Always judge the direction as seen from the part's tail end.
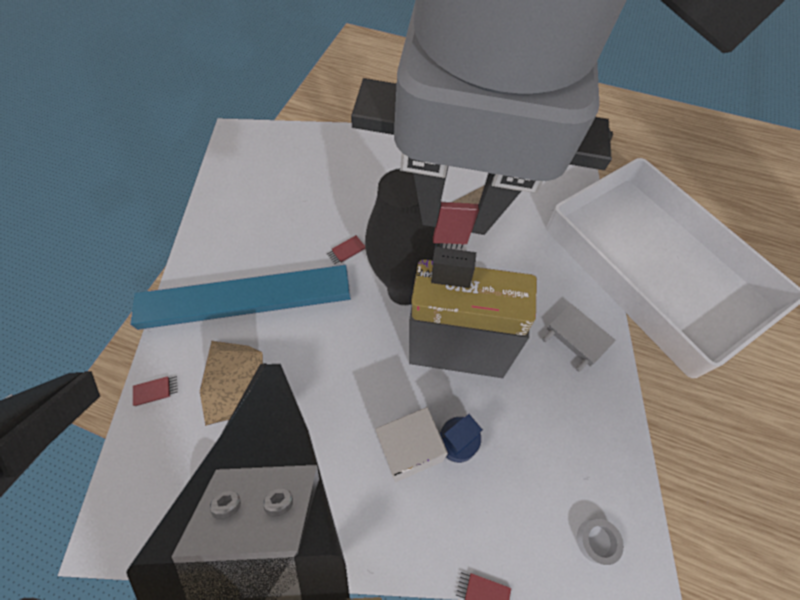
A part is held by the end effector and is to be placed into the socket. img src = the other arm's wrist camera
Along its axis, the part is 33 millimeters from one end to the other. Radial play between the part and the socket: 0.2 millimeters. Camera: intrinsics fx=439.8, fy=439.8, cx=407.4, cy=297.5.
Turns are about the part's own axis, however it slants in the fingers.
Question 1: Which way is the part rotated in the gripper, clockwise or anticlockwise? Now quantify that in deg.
8° anticlockwise

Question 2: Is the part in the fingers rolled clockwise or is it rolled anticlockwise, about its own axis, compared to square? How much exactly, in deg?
8° anticlockwise
